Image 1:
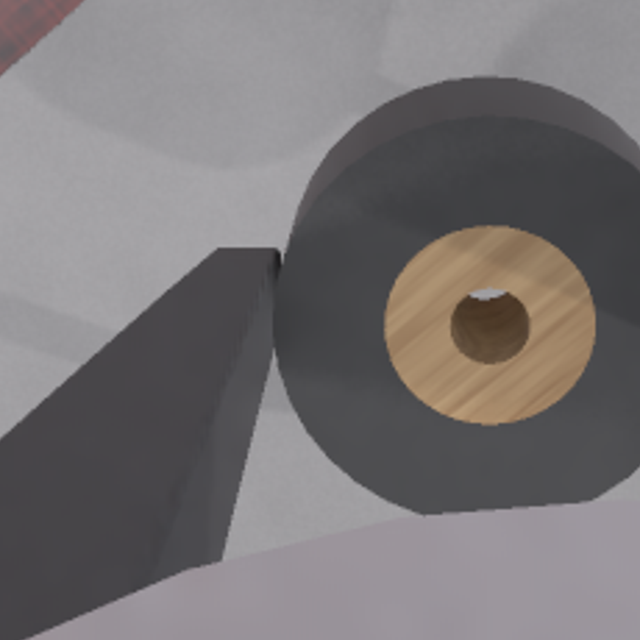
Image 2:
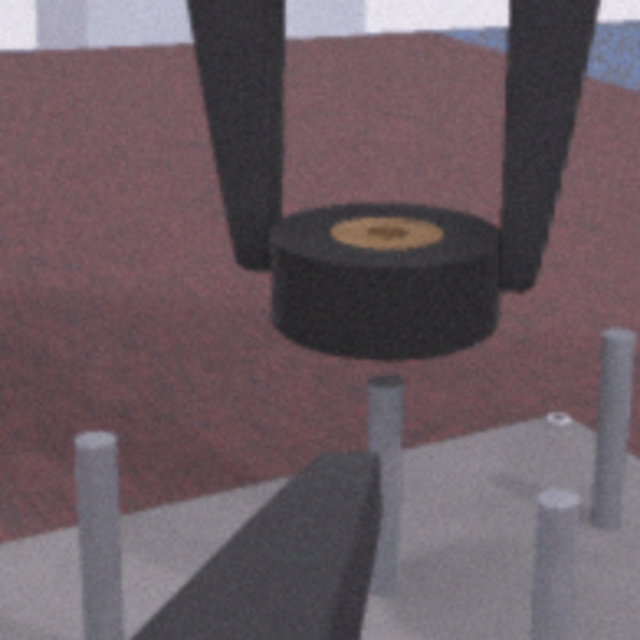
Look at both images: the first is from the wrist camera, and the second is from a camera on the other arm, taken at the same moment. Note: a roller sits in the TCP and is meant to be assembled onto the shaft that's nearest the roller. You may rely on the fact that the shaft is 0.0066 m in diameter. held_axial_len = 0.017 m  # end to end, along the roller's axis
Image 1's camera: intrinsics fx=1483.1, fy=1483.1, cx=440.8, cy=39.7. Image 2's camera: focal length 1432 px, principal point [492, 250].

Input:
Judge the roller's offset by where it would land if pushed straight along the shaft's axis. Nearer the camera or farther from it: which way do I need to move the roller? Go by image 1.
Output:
Farther from it.
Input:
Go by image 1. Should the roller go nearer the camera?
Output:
No
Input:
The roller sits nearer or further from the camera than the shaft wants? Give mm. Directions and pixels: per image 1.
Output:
Nearer, 2.3 mm.
